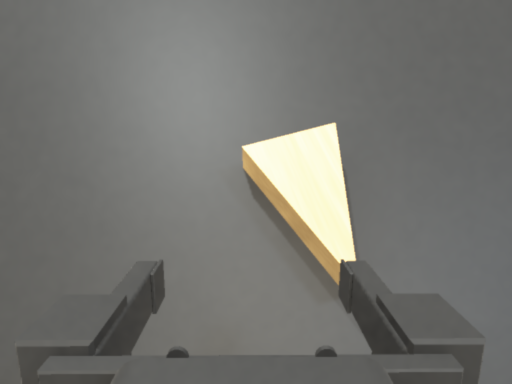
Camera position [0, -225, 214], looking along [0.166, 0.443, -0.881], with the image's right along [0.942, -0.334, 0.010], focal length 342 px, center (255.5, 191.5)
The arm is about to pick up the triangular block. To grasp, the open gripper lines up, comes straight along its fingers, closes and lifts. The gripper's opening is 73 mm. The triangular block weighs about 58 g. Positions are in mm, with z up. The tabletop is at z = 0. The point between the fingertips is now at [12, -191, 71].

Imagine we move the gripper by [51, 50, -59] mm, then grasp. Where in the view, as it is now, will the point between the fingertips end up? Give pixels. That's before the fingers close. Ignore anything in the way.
[300, 202]

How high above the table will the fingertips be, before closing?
12 mm

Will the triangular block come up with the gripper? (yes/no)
yes
